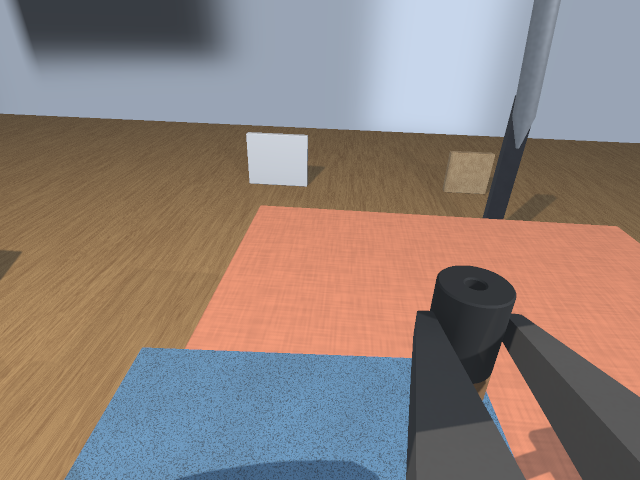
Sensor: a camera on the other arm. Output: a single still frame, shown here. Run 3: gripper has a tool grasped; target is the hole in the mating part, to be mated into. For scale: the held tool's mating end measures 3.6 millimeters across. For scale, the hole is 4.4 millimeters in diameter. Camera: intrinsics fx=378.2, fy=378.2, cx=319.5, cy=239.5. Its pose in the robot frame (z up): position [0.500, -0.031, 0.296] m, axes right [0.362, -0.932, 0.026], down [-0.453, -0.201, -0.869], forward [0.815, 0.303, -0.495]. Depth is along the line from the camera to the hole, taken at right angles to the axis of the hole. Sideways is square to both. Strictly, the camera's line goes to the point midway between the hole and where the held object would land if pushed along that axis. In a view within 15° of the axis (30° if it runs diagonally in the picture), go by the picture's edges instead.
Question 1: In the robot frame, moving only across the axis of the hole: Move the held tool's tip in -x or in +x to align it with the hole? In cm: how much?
0.08 cm +x
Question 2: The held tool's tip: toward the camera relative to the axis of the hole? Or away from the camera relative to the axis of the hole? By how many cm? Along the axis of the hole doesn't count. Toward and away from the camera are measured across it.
0.07 cm toward
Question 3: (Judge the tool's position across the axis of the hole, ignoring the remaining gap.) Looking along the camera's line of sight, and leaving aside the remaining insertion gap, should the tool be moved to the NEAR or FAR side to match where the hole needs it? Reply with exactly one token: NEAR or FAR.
FAR
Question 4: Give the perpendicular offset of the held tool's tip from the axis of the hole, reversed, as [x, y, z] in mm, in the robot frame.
[0.8, 0.9, 0.0]
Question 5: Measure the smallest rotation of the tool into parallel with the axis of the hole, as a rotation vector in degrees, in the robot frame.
[4, 1, 0]
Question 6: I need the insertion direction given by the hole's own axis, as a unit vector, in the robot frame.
[-0.04, -0.01, -1.00]
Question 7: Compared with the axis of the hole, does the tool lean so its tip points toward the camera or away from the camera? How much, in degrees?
1.8° away
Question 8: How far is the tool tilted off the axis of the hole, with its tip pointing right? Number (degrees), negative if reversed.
3.3
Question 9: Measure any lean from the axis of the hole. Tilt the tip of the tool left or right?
Left
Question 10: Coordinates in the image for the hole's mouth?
[475, 283]
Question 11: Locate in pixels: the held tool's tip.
[517, 148]
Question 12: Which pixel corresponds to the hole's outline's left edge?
[465, 280]
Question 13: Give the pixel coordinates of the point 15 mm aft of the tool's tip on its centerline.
[536, 54]
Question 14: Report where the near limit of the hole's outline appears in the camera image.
[474, 288]
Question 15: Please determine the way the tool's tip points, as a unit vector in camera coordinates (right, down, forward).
[0.04, 0.89, 0.46]
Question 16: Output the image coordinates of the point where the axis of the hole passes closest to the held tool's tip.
[511, 146]
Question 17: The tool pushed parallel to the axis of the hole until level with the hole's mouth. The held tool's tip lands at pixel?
[480, 286]
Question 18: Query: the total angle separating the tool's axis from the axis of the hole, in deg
3.8
